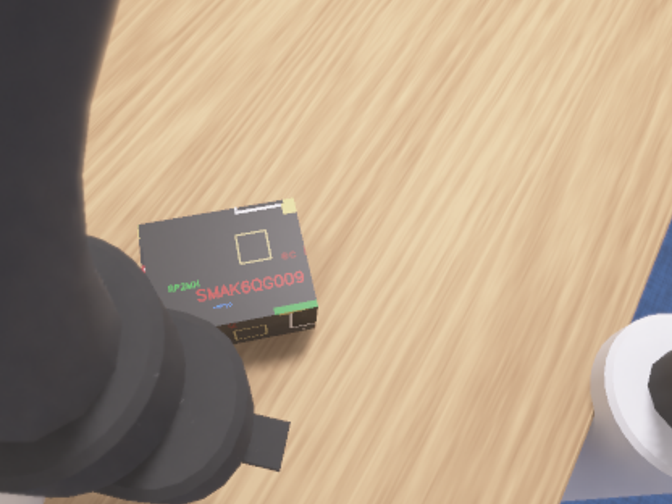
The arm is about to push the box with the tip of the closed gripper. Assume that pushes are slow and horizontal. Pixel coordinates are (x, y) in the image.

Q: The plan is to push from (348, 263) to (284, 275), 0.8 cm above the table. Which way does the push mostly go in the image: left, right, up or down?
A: left

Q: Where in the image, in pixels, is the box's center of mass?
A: (228, 277)

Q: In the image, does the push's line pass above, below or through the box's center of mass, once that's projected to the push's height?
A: Through it

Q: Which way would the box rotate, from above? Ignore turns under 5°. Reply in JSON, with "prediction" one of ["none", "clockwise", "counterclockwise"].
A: {"prediction": "none"}
